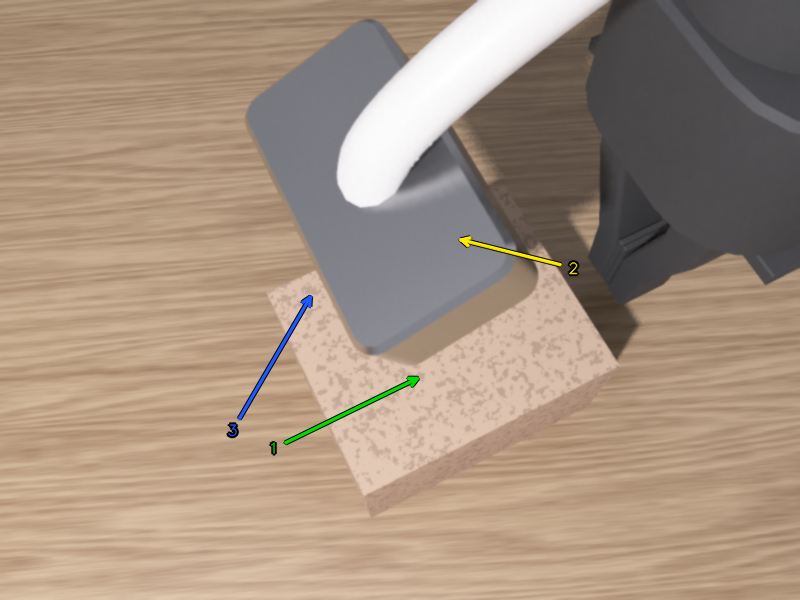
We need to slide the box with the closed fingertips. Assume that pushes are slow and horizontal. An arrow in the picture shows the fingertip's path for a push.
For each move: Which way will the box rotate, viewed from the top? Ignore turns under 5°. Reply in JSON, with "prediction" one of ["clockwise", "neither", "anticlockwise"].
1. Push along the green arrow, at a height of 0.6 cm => {"prediction": "neither"}
